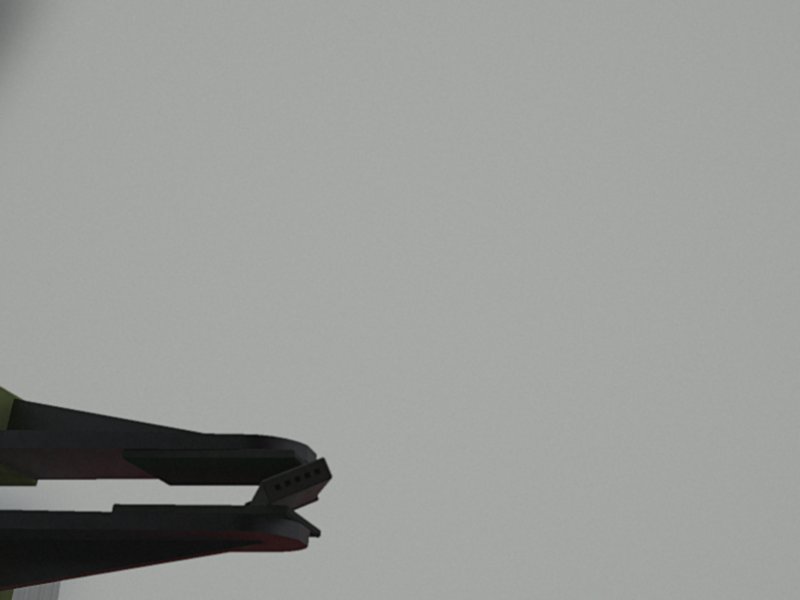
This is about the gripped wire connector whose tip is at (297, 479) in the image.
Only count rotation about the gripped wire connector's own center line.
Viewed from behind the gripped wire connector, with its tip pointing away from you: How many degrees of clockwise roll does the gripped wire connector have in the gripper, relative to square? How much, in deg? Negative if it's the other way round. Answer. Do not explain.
28
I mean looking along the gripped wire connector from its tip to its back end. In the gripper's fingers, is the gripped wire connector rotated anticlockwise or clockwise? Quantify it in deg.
Anticlockwise, 28 deg
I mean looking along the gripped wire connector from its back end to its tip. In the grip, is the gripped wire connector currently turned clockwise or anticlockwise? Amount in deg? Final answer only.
Clockwise, 28 deg
